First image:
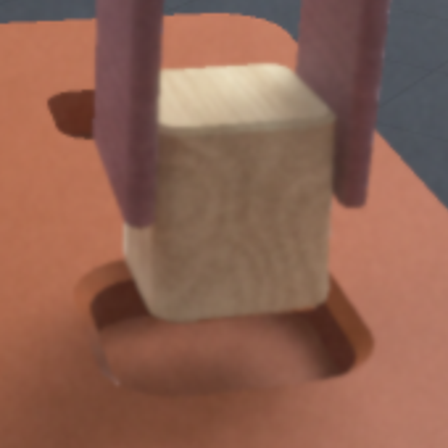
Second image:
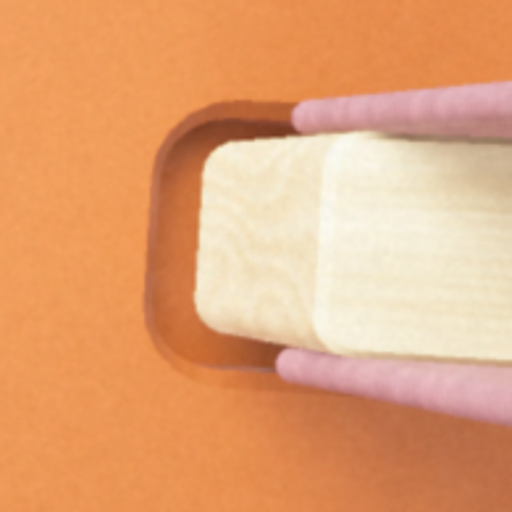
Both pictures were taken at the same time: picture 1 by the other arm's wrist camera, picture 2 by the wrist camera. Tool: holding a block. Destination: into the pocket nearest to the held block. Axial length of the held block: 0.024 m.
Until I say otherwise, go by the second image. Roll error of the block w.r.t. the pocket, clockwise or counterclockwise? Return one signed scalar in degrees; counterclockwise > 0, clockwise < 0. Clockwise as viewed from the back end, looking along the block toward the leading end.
0
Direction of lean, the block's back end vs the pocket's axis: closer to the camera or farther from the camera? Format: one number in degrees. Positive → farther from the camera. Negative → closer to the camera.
-3
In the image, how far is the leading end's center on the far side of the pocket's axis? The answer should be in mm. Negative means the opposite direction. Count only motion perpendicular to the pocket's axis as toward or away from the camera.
-2.1
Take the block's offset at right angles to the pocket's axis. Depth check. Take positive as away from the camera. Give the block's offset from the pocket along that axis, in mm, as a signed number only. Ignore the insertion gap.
-2.1
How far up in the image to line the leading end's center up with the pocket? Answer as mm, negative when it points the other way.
-0.8
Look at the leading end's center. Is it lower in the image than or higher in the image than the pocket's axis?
Higher
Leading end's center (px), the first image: (223, 280)
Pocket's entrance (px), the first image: (220, 314)
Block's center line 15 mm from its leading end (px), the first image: (225, 165)
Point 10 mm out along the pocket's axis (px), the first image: (223, 241)
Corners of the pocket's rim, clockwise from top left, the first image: (79, 270), (299, 248), (375, 363), (125, 394)
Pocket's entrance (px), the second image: (299, 248)
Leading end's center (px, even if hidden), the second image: (299, 241)
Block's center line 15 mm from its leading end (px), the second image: (387, 246)
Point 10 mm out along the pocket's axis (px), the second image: (359, 251)
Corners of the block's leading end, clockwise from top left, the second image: (209, 148), (403, 157), (391, 336), (198, 323)
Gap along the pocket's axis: 3.5 mm
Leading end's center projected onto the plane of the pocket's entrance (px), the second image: (280, 240)
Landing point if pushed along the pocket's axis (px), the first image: (222, 305)
